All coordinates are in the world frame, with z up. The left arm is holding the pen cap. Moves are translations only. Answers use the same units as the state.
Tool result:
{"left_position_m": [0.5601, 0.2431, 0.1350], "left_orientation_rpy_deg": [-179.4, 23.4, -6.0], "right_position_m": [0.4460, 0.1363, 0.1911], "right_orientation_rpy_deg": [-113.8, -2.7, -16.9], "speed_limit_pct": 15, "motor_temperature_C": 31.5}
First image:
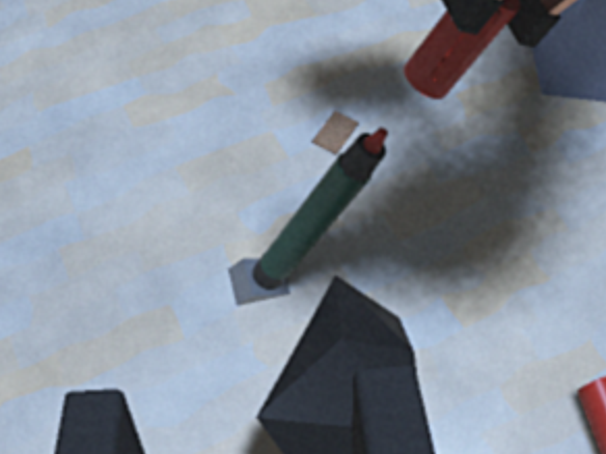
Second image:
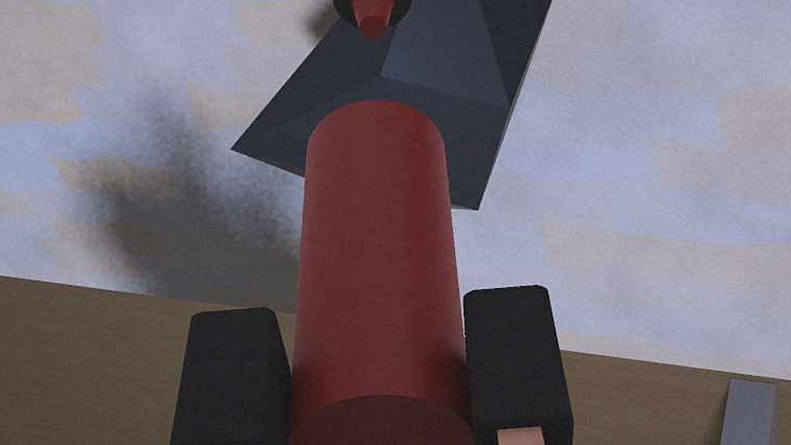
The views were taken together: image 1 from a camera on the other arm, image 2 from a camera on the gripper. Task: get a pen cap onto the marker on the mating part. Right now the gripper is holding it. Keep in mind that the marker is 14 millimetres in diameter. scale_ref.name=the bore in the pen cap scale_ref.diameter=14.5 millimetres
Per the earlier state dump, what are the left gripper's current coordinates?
[0.5601, 0.2431, 0.1350]
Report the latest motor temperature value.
31.5 C
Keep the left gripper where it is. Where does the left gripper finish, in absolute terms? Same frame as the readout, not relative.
[0.5601, 0.2431, 0.1350]
